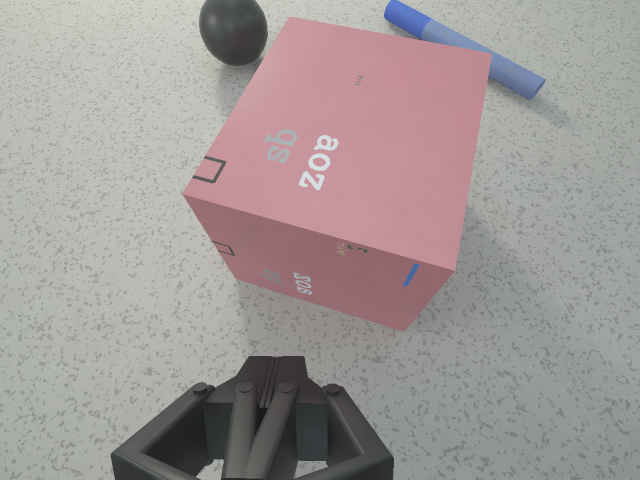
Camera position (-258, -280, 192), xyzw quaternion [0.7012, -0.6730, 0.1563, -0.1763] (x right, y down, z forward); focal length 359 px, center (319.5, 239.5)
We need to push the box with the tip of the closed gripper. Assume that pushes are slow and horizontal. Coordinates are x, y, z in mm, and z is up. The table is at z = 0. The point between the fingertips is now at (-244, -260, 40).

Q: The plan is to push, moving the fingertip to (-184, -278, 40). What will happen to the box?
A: It slides along with almost no turn.

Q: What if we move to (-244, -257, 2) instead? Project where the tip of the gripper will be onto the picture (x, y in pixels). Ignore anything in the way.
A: (281, 389)

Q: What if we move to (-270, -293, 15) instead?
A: (357, 457)

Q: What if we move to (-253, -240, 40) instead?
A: (223, 402)

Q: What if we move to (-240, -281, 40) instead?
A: (329, 372)

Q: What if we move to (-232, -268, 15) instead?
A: (303, 360)

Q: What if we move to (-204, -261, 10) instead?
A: (293, 306)

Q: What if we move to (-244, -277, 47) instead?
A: (319, 381)

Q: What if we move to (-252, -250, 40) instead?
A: (251, 402)
